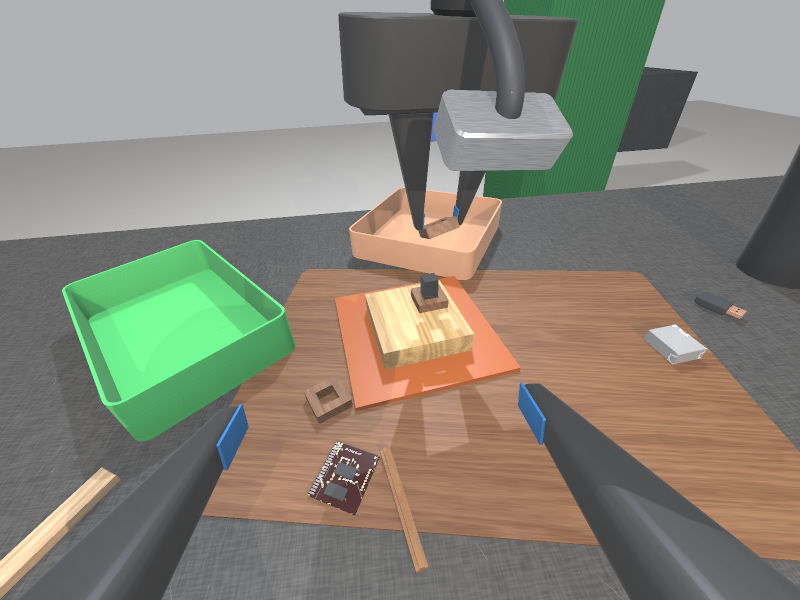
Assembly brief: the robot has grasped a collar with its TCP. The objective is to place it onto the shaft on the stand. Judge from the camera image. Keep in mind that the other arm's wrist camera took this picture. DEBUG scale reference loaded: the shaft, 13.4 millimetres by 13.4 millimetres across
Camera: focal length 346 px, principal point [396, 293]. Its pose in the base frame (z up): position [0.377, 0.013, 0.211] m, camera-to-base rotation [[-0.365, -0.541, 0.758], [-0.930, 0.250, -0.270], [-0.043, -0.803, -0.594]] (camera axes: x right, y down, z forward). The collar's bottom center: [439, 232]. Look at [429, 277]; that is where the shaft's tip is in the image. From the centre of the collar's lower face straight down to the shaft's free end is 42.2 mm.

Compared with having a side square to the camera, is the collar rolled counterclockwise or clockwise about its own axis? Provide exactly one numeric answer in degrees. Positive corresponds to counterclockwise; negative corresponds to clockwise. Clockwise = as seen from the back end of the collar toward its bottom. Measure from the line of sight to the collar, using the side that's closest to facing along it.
16

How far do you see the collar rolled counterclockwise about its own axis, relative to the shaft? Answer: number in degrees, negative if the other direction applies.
1

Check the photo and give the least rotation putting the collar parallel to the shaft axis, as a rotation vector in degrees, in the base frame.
[10, -25, 0]

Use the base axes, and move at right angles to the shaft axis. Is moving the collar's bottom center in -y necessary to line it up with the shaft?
no

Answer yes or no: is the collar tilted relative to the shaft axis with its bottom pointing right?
yes

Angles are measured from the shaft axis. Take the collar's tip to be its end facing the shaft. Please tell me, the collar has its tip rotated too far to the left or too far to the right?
Too far to the right.

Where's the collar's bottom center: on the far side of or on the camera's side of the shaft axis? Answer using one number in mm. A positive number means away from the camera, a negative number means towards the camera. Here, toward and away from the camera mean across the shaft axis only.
10.5

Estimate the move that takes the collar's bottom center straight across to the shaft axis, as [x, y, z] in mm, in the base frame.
[-5.6, 12.1, 0.0]

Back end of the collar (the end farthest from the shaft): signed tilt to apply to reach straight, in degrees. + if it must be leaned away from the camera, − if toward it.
-18°

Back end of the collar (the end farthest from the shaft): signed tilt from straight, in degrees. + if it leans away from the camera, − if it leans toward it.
18°
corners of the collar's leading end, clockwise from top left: [420, 237], [449, 226], [460, 227], [429, 239]
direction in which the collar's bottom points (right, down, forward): [0.34, 0.90, 0.26]
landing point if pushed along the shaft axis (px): [438, 271]
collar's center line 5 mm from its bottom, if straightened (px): [439, 227]
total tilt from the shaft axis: 27 degrees
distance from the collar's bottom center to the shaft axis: 13.4 mm
